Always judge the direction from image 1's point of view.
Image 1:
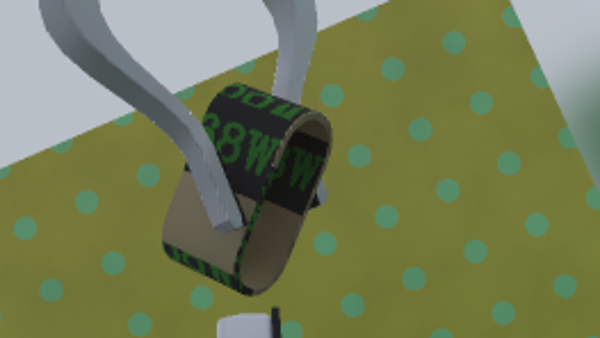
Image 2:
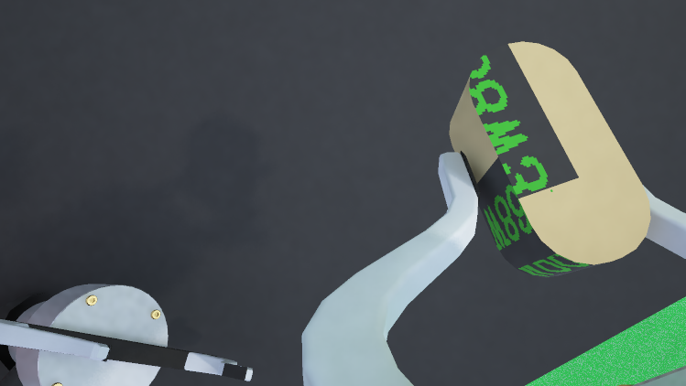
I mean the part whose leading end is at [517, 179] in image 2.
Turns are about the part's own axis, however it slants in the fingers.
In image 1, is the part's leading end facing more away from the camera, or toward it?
toward
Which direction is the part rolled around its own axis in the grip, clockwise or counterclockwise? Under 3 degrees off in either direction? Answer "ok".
clockwise
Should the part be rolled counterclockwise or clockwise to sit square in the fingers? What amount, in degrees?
19 degrees counterclockwise
